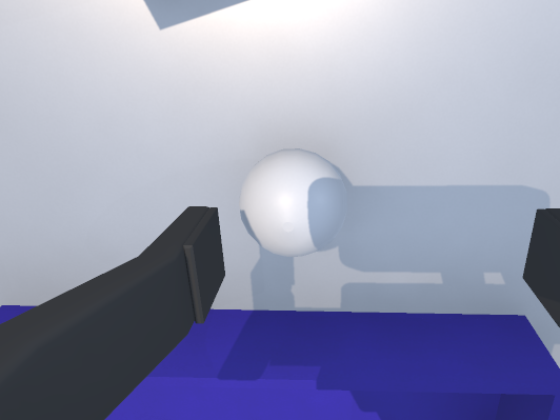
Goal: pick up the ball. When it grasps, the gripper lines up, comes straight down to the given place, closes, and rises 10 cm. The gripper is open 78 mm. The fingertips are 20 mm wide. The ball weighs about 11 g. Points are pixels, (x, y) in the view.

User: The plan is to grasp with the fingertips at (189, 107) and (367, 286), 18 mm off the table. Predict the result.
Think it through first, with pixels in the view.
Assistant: Way in: clear.
The fingers overlap it by 15 mm from their tips.
Width at the pads: 32 mm
Once gripped, the pads press on it about 10° from head-on.
Weight: about 11 g
Center of mass: (294, 202), 1 mm horizontally from the middle of where it's gripped
The pads can hold that.
Answer: It's held firmly, and lifts cleanly.
